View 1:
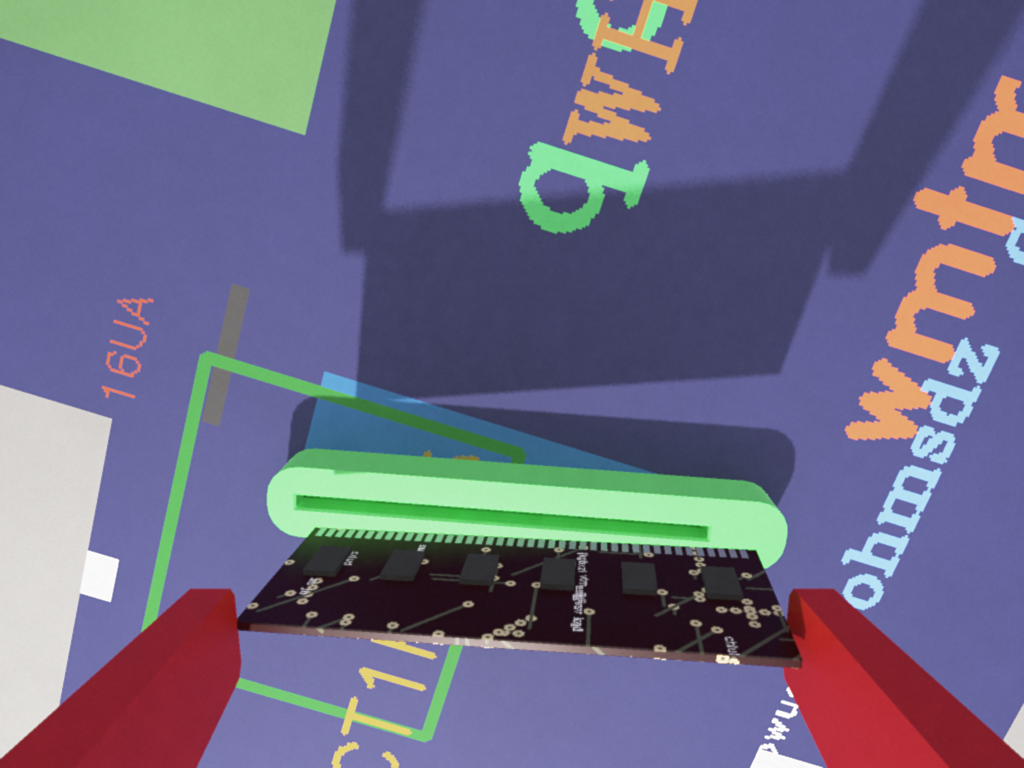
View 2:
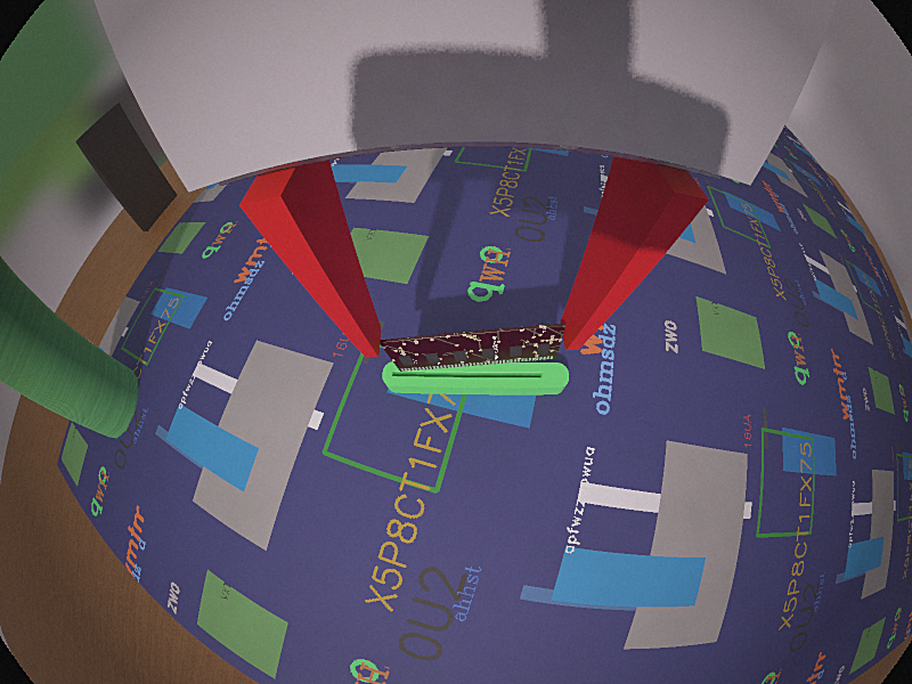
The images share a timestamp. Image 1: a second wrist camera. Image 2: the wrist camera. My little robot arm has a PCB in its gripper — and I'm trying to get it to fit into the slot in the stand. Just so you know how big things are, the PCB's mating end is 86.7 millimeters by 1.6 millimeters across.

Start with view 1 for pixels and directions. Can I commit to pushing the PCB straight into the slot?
Not yet. Swing the PCB's rear end 4.5 degrees to the right, pivoting on its leading end. Turn it 3.8 degrees clockwise, as seen from its rear end. Move the PCB 6.0 mm to the left and 1.0 mm away from the viewer. Then guide it straight in.
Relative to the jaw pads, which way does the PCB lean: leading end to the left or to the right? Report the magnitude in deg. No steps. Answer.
6.7 degrees right
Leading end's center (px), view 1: [528, 541]
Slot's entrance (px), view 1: [501, 517]
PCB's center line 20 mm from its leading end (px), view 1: [517, 592]
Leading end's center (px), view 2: [477, 364]
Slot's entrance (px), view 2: [466, 374]
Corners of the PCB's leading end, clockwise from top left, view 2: [403, 368], [551, 356], [552, 359], [403, 371]
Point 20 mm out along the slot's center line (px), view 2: [465, 360]
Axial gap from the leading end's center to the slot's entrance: 12.4 mm
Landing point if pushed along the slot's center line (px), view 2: [477, 373]
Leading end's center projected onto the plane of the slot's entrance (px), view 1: [529, 515]
